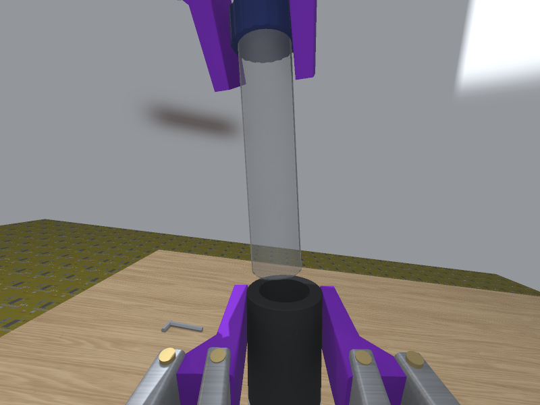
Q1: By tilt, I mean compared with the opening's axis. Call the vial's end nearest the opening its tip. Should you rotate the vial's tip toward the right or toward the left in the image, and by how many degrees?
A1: Toward the left, 3°
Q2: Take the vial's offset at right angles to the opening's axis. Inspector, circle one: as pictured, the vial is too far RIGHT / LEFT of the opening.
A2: Left
